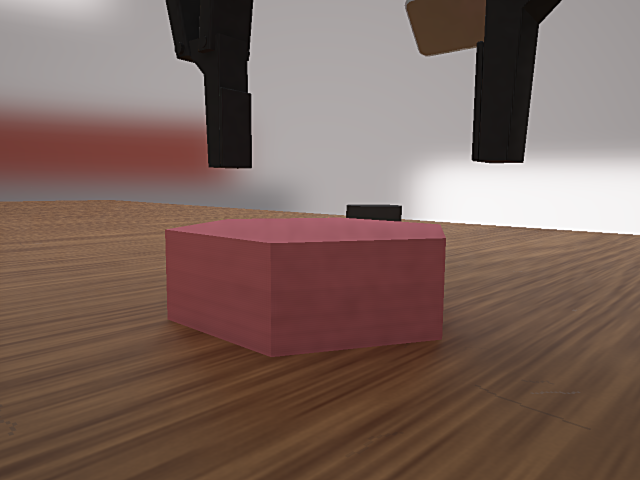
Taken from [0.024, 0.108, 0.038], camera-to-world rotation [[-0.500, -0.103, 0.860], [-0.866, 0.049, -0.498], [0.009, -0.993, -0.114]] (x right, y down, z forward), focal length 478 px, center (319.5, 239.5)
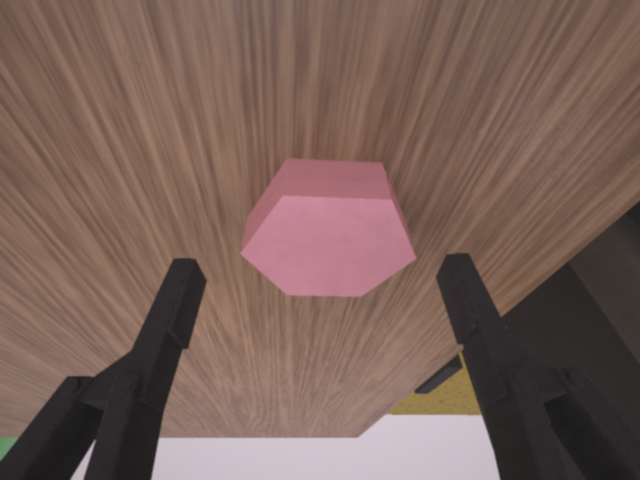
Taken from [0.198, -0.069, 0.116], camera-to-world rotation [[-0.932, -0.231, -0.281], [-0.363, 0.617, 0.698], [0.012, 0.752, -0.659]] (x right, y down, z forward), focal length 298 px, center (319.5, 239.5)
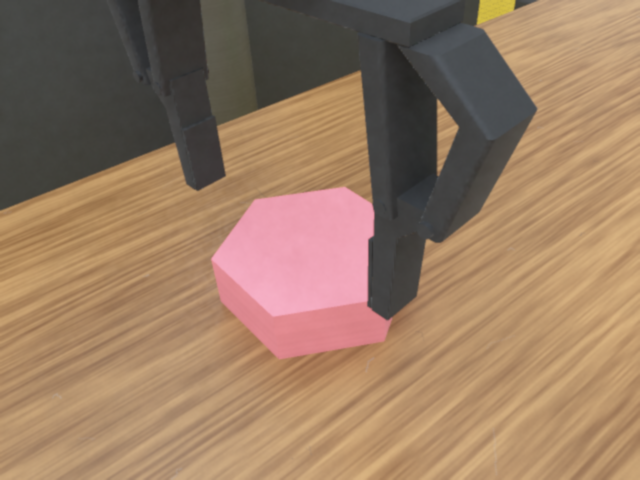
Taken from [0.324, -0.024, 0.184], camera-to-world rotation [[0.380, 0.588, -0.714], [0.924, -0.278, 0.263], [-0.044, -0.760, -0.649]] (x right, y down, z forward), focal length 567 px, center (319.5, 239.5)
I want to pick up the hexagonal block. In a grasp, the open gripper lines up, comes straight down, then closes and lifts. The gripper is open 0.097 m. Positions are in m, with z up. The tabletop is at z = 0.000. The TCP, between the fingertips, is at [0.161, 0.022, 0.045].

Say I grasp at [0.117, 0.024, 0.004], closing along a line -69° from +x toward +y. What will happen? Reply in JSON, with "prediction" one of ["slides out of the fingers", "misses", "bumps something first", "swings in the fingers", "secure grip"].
{"prediction": "slides out of the fingers"}
